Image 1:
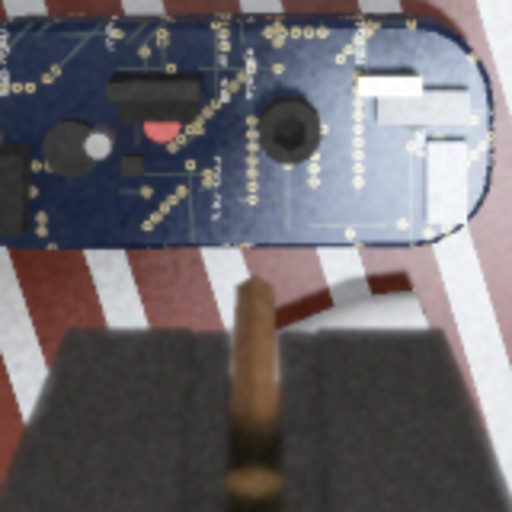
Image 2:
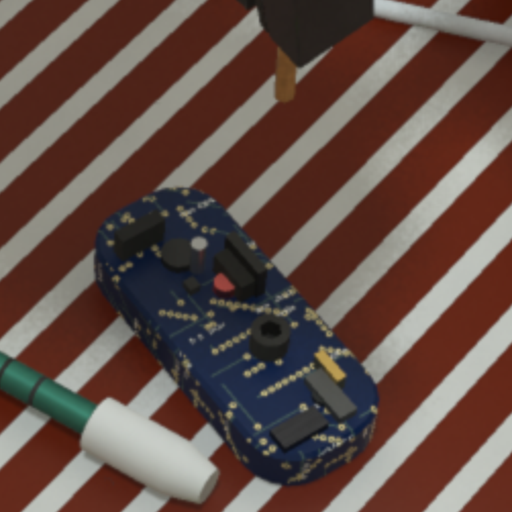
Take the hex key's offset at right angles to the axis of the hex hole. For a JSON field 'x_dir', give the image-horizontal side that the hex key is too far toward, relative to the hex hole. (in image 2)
left
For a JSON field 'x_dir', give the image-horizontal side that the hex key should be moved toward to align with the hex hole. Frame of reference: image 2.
right
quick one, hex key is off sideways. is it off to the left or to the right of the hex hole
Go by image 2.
to the left
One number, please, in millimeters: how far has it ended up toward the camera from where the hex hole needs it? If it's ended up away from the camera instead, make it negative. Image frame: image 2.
-1.9 mm
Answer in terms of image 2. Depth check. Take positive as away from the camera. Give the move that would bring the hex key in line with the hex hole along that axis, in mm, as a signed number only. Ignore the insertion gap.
-1.9
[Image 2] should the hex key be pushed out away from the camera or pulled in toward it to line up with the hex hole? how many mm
pulled in toward the camera, 1.9 mm
